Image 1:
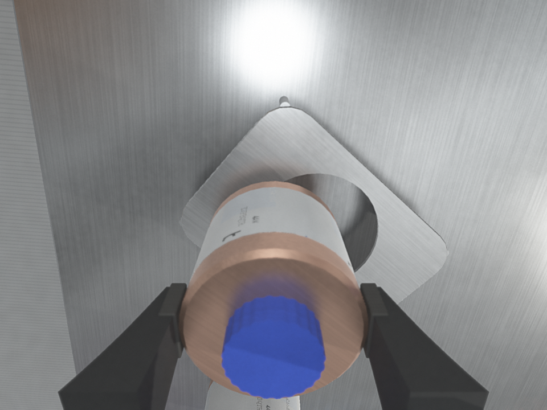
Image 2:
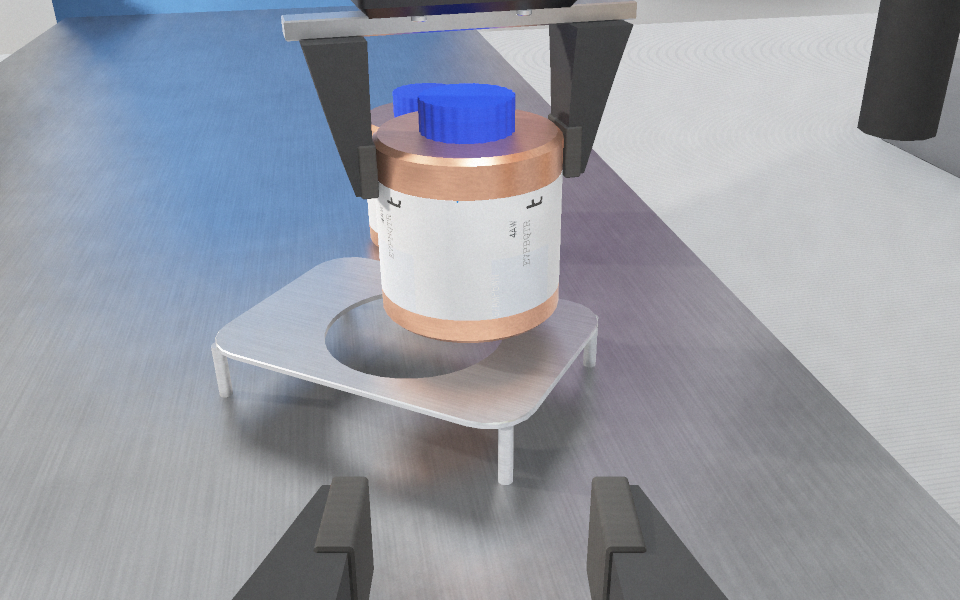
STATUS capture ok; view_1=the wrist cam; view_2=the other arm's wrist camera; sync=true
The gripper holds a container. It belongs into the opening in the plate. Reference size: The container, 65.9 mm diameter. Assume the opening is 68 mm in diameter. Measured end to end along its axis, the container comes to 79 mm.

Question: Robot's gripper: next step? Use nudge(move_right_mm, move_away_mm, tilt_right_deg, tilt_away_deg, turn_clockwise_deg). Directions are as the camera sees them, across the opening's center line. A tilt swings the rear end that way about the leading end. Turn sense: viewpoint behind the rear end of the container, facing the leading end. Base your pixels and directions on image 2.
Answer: nudge(-21.5, -3.5, 0, 0, 0)
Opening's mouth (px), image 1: [314, 234]
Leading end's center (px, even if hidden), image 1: [273, 240]
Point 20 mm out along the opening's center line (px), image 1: [318, 253]
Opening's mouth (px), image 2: [414, 329]
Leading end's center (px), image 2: [470, 301]
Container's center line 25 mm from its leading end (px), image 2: [469, 240]
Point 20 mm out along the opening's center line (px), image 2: [412, 282]
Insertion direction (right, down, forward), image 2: [0.01, 0.89, 0.46]
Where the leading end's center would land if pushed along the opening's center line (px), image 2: [471, 323]
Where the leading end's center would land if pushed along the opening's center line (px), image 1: [273, 232]
